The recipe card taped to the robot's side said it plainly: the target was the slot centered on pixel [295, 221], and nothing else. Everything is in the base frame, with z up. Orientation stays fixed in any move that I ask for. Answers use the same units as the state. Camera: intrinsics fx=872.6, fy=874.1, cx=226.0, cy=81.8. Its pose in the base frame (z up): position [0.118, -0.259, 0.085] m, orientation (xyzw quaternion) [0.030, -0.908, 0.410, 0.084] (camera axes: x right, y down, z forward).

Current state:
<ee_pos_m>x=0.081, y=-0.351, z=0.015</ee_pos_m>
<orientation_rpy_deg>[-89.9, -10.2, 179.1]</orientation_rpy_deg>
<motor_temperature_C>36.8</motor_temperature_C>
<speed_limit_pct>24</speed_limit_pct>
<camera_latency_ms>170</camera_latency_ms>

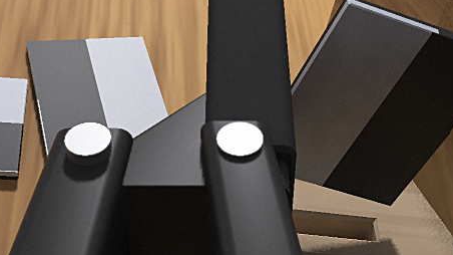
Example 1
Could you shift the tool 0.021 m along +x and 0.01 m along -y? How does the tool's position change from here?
x=0.021, y=-0.010, z=0.000
